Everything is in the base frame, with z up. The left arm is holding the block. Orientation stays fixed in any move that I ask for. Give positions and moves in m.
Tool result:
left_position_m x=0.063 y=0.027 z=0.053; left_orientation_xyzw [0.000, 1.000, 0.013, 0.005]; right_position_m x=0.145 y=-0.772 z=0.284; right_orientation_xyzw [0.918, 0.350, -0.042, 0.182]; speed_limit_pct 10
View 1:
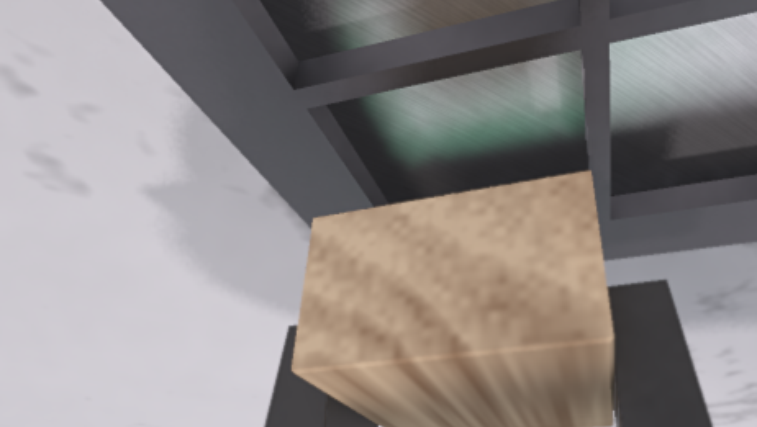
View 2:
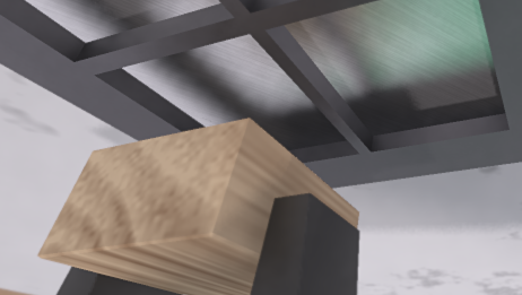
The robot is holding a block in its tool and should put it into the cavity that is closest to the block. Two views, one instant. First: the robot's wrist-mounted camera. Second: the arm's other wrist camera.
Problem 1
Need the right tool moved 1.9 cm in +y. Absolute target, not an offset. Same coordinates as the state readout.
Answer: x=0.145 y=-0.753 z=0.284
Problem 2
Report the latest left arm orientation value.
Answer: [0.000, 1.000, 0.013, 0.005]
